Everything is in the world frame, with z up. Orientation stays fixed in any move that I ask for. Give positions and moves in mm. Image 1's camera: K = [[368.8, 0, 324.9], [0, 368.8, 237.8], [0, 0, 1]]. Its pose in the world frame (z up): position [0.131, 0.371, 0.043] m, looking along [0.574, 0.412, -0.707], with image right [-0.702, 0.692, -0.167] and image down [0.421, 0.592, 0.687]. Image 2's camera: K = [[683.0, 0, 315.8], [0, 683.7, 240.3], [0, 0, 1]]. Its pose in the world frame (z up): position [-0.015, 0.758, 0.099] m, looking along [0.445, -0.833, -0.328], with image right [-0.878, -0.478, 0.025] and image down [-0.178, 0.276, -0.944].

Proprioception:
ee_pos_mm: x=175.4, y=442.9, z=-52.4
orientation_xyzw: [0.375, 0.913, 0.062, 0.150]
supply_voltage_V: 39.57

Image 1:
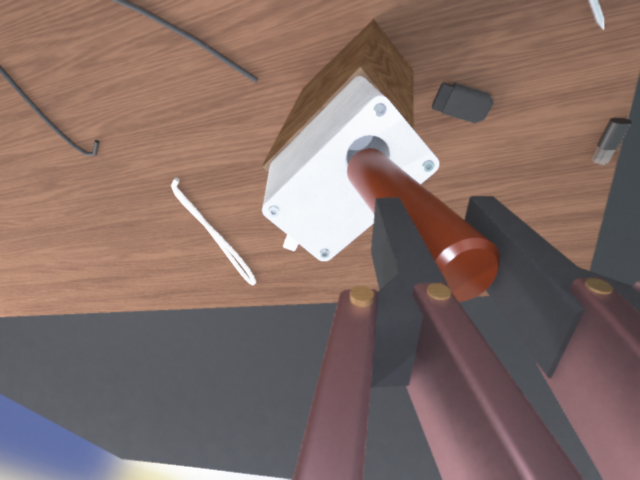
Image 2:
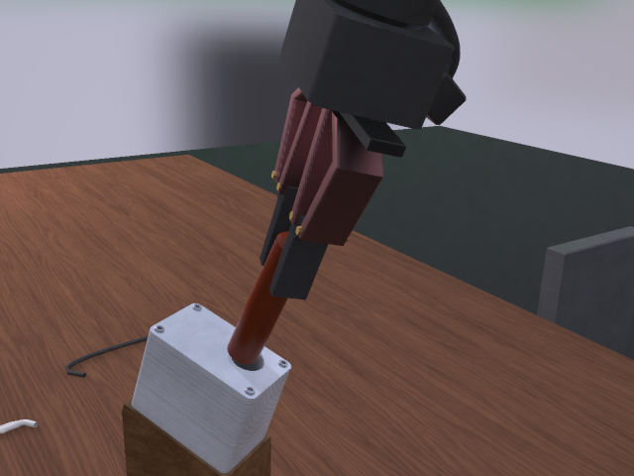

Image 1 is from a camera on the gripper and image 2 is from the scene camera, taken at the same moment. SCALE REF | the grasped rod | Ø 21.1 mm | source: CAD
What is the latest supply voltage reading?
39.57 V
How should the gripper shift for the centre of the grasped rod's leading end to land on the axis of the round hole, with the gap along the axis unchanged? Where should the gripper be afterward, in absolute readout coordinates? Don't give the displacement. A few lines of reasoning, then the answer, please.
Now at x=175.4, y=442.9, z=-52.4
Move by x=-3.8, y=-2.5, z=-1.3
x: 175.4 - 3.8 = 171.6
y: 442.9 - 2.5 = 440.4
z: -52.4 - 1.3 = -53.7
=> x=171.6, y=440.4, z=-53.7
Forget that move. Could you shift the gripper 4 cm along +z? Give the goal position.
x=175.4, y=442.9, z=-12.4
